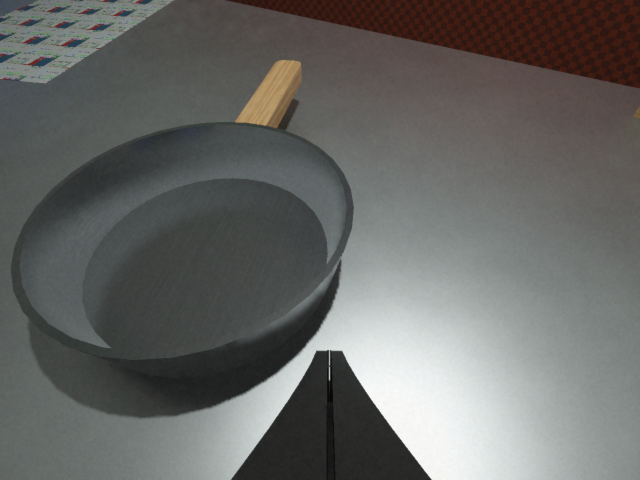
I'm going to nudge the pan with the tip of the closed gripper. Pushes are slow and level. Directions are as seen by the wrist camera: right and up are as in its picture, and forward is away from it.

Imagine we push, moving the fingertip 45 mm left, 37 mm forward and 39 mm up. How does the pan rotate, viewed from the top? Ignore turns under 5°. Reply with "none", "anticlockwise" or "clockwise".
none
